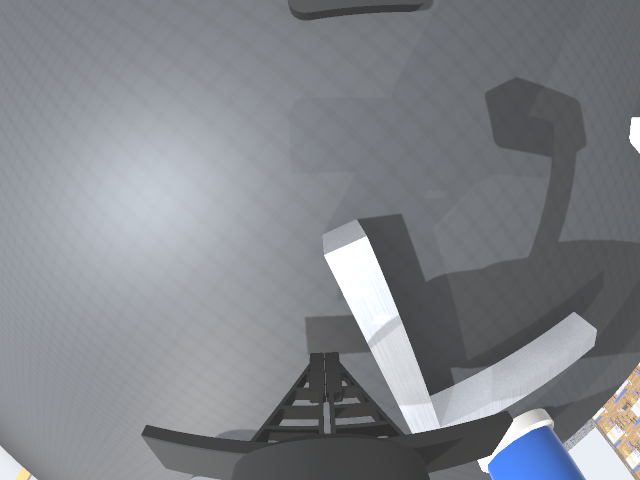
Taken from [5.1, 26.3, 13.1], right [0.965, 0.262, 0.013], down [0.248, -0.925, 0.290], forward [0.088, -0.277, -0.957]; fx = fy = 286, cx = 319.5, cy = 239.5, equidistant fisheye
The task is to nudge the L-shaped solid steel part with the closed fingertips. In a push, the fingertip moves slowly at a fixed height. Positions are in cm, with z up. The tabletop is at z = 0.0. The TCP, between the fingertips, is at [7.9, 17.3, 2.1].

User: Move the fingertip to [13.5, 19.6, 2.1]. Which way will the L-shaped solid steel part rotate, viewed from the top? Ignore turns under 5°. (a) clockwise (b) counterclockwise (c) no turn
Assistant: a
